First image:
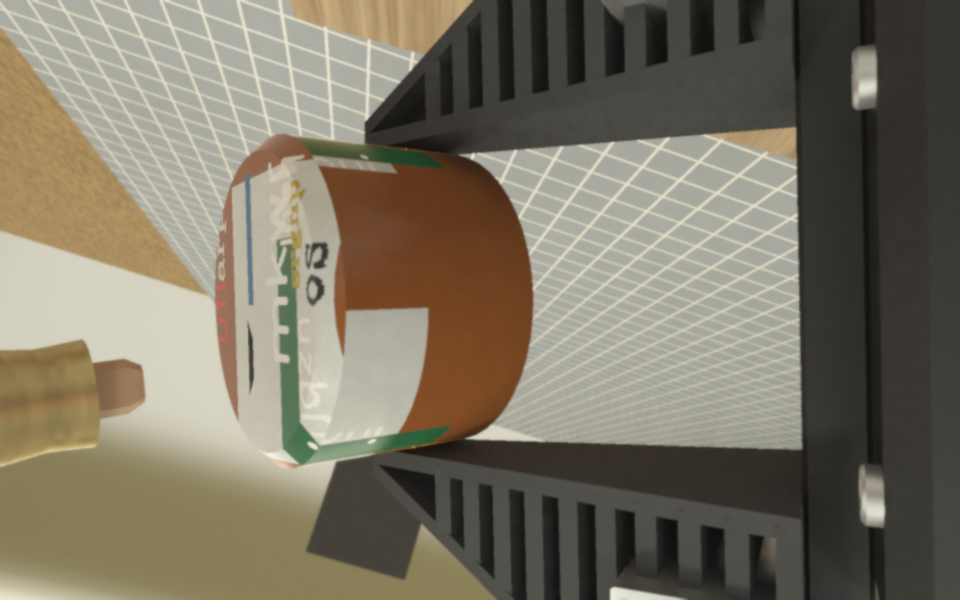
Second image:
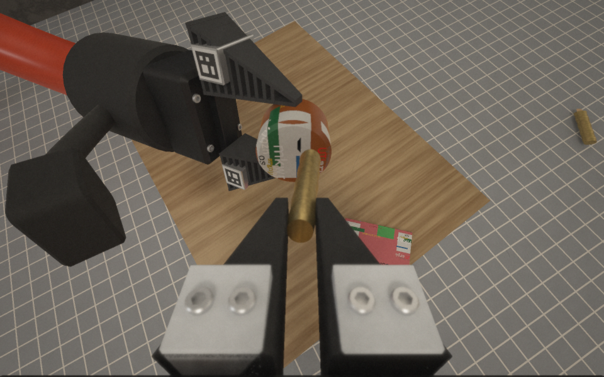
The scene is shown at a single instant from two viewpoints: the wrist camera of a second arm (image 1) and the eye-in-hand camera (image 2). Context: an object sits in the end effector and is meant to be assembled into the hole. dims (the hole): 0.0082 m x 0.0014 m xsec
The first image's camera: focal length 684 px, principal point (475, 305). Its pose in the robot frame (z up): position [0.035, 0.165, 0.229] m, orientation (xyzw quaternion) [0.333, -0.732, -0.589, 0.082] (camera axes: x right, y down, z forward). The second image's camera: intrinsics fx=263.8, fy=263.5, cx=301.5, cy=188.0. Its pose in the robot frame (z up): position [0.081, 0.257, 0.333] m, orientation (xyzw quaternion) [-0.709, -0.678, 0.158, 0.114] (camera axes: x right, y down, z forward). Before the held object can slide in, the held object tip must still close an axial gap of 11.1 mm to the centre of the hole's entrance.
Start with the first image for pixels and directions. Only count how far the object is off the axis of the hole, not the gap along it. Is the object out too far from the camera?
Yes
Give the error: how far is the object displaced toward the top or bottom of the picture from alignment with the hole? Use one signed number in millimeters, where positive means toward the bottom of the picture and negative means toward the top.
+2.1 mm
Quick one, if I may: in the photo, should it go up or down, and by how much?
Up, 2.1 mm
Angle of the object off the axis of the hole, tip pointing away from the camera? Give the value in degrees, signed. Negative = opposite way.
6
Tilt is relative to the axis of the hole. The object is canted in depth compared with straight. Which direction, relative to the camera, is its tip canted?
Away from the camera
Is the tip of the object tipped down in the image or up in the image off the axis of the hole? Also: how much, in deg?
Up, 5°
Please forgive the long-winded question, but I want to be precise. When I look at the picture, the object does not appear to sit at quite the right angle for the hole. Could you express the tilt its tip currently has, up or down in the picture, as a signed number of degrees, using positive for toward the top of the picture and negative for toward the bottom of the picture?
+5°
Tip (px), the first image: (143, 384)
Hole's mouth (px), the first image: (251, 358)
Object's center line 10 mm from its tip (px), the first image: (47, 399)
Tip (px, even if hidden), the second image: (311, 154)
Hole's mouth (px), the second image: (299, 145)
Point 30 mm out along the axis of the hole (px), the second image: (298, 185)
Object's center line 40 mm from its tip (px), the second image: (302, 214)
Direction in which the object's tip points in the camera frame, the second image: [0.10, -0.63, 0.77]
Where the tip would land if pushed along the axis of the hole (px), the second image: (310, 141)
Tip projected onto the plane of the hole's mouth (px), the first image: (237, 375)
